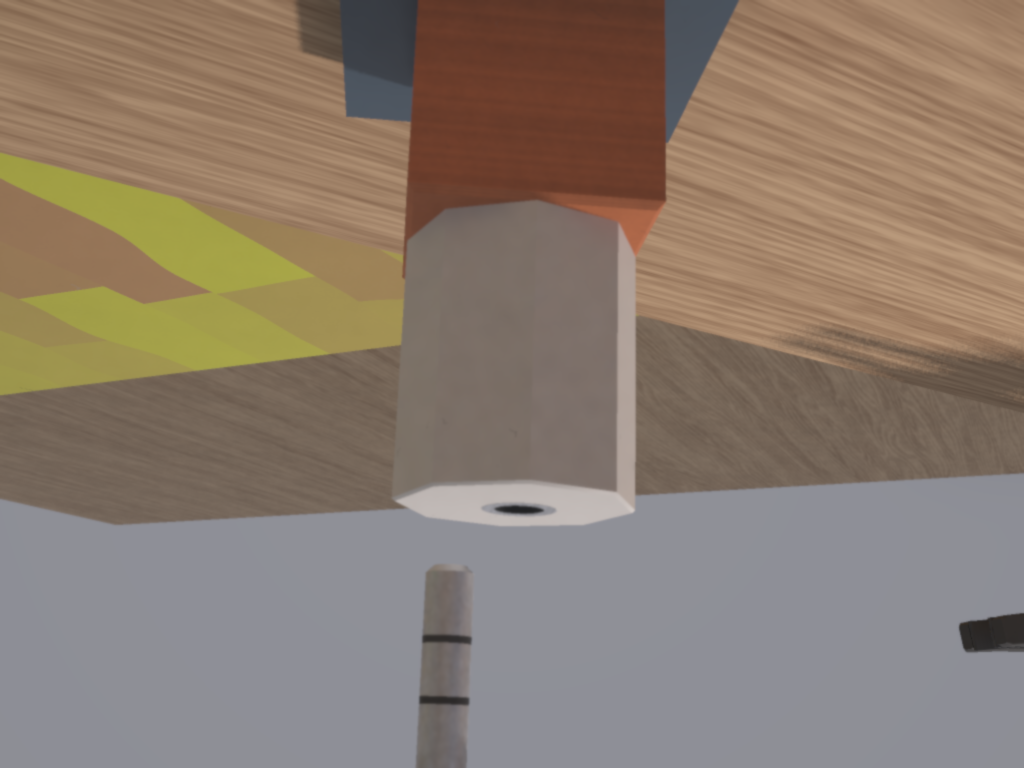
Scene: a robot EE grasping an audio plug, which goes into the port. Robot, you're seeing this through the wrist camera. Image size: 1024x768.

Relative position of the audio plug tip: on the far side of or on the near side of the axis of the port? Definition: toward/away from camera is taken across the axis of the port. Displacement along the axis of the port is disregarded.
near side
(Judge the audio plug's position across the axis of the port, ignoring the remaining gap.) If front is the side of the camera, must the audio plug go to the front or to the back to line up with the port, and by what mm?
To the back, 8 mm.
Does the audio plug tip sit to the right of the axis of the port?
no
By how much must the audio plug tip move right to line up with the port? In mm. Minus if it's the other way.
9
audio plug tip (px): (450, 566)
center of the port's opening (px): (519, 509)
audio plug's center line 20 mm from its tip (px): (443, 725)
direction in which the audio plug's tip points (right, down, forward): [0.03, -0.96, 0.28]
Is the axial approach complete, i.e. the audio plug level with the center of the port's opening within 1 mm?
no
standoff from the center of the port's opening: 9 mm
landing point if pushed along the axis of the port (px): (453, 496)
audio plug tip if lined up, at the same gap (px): (517, 576)
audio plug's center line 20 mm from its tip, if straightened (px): (443, 725)
